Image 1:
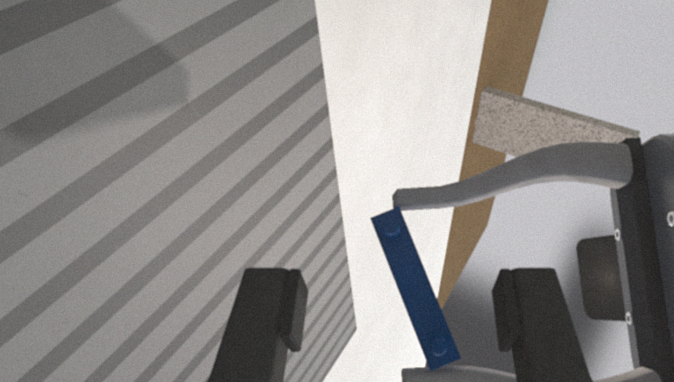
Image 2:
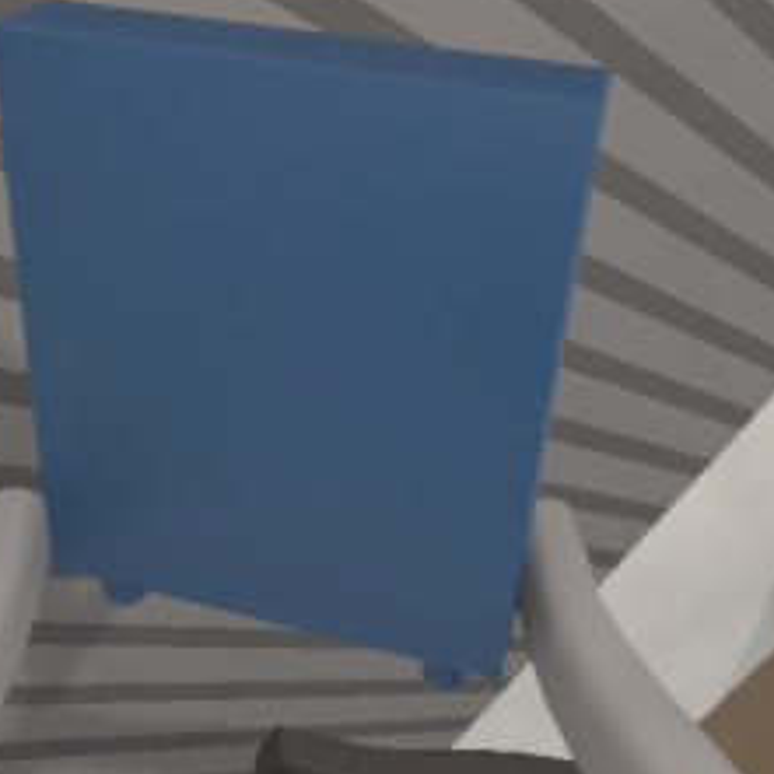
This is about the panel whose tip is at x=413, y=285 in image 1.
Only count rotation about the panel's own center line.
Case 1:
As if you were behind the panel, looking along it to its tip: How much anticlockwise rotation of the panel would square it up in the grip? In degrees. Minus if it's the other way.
19

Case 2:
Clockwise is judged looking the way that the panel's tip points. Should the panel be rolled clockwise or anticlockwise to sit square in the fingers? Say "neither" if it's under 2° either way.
Anticlockwise

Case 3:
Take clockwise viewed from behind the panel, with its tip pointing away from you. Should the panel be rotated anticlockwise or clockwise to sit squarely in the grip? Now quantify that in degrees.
19° anticlockwise

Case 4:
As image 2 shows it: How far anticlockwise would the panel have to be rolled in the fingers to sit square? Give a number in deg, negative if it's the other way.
19
